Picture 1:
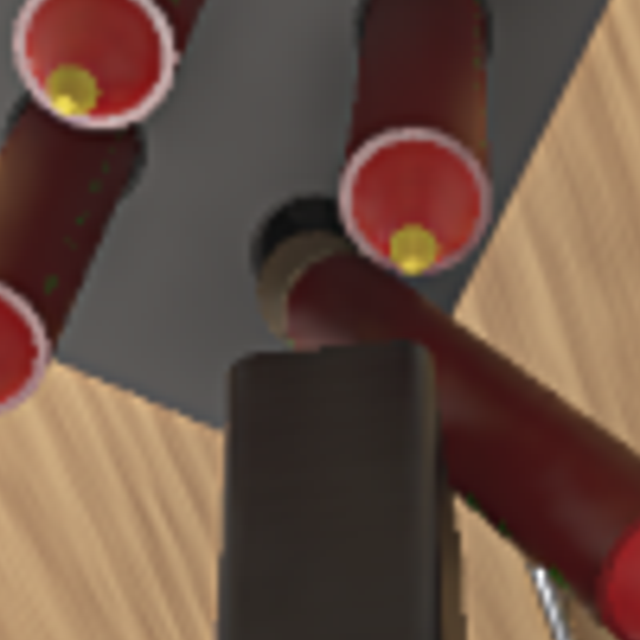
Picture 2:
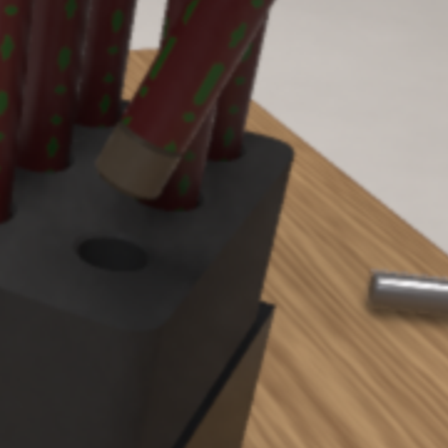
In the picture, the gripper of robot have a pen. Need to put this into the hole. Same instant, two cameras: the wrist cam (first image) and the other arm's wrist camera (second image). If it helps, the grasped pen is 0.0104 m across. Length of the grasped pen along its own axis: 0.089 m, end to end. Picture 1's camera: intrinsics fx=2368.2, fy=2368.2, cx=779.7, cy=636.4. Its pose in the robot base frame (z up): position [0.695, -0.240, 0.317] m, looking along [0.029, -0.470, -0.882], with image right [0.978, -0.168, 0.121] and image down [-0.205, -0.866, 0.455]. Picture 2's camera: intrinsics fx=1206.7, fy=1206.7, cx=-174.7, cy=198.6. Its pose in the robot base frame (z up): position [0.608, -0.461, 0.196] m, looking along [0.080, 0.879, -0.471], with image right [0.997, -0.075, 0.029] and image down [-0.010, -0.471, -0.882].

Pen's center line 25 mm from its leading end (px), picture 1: (406, 364)
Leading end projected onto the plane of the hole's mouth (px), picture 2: (113, 248)
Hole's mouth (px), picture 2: (113, 250)
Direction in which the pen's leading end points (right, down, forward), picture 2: [-0.38, 0.82, 0.42]
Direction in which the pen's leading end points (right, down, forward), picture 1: [-0.46, -0.36, 0.81]
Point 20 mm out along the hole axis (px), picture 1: (306, 329)
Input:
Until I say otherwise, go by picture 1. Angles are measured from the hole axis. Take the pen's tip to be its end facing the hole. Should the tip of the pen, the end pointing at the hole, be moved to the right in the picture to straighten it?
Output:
Yes
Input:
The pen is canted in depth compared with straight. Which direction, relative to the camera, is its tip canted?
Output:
Away from the camera
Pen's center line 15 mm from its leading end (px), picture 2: (173, 97)
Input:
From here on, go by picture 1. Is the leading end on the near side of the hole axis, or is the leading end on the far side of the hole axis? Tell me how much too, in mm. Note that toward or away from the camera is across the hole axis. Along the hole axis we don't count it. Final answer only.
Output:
0.8 mm to the near side
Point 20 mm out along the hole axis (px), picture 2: (132, 132)
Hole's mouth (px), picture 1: (318, 256)
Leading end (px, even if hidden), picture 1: (311, 287)
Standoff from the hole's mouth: 11.2 mm
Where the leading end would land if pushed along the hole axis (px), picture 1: (318, 247)
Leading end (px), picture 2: (123, 183)
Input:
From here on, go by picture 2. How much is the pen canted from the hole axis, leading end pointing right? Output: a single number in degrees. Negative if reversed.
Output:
-19.6
